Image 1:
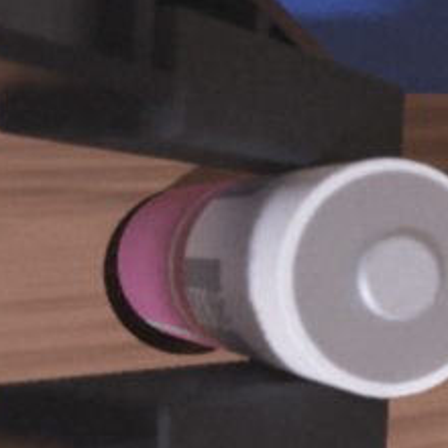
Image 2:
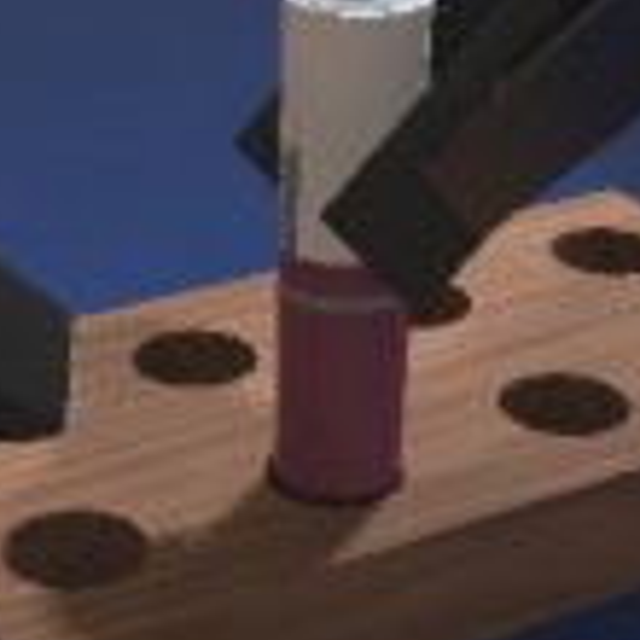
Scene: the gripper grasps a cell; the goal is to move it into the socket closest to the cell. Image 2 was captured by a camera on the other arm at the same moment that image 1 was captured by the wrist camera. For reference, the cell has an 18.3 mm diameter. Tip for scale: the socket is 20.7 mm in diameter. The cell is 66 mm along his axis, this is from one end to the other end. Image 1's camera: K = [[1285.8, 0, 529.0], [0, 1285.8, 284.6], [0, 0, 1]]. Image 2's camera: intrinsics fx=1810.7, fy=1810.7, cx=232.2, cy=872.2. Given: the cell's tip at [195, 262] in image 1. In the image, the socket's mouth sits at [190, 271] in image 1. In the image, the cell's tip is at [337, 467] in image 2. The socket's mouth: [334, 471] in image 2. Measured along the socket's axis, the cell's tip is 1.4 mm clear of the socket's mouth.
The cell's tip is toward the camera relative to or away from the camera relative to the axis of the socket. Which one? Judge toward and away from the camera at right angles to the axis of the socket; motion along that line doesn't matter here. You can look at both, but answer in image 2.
Toward
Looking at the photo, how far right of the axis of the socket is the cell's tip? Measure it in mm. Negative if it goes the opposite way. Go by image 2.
0.4
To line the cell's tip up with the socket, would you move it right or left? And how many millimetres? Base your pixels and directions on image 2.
0.4 mm left
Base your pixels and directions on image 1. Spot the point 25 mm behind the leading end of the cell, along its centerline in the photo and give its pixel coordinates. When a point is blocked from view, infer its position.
[251, 266]
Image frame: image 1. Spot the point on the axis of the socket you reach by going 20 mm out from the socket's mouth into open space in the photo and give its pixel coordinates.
[233, 276]
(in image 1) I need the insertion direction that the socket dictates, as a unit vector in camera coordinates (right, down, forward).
[-0.47, -0.03, 0.88]
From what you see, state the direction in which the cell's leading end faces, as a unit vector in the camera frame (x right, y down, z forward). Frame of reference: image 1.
[-0.47, -0.03, 0.88]
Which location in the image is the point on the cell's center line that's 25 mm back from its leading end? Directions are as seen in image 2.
[344, 303]
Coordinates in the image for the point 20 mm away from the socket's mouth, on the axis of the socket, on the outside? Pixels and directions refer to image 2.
[339, 343]
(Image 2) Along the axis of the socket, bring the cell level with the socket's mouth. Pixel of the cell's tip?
[336, 475]
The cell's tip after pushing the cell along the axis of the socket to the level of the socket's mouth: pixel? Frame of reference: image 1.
[192, 262]
